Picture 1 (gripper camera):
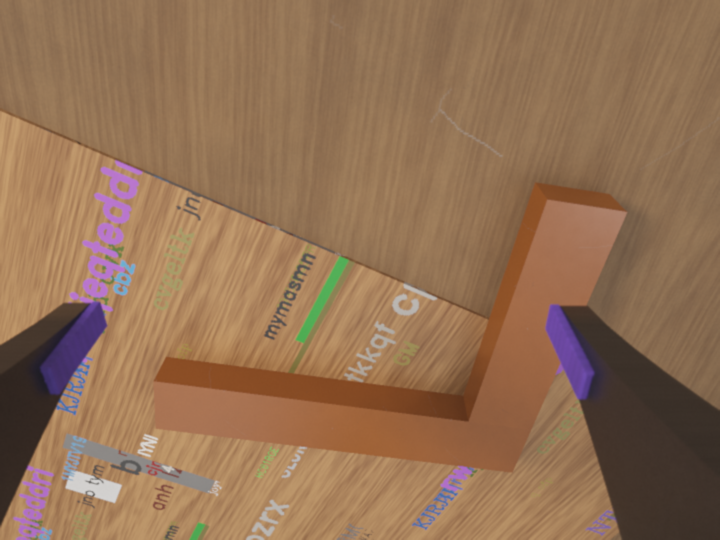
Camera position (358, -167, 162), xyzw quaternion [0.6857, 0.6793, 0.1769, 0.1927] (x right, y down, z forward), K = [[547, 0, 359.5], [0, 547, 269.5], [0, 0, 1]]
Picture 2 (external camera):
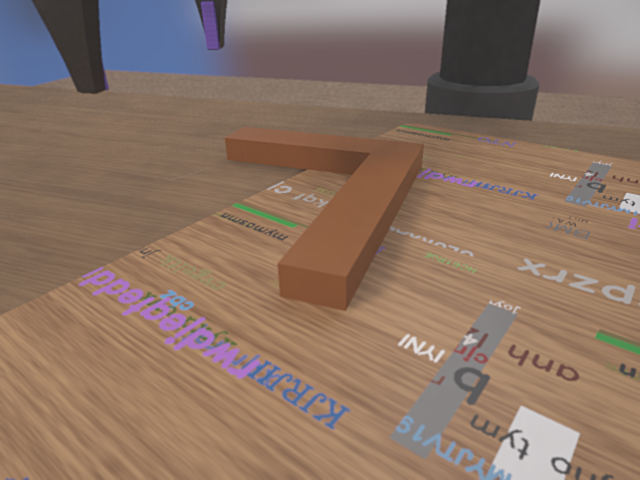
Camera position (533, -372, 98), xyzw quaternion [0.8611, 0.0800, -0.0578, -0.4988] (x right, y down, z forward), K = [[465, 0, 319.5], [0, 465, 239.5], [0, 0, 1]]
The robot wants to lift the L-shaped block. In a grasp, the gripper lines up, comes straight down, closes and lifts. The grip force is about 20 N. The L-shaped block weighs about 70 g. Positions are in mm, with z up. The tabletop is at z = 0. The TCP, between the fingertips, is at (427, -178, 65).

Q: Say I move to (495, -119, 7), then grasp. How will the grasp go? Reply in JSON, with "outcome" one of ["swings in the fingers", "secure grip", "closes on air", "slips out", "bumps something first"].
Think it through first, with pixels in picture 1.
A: Open fingertips: (374, 376) and (635, 378)
Their height above the table: 7 mm
Way in: clear.
The fingers overlap it by 7 mm from their tips.
Width at the pads: 25 mm
Once gripped, the pads press on it about 10° from head-on.
Weight: about 70 g
Center of mass: (411, 380), 36 mm horizontally from the middle of where it's gripped
The pads can hold that.
Answer: {"outcome": "secure grip"}
